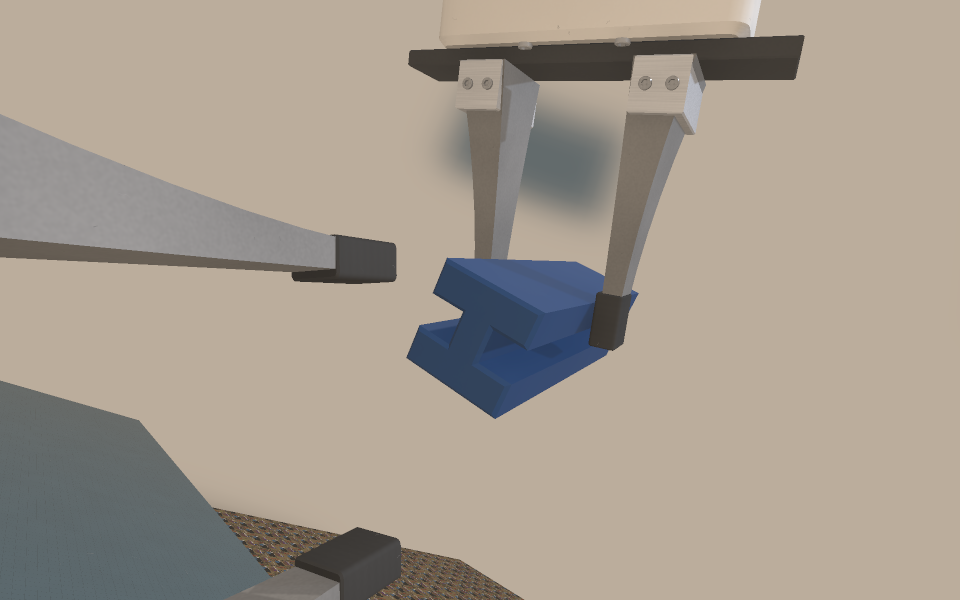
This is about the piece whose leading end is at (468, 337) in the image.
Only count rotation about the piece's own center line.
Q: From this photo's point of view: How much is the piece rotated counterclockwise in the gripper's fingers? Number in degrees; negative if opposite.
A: -17
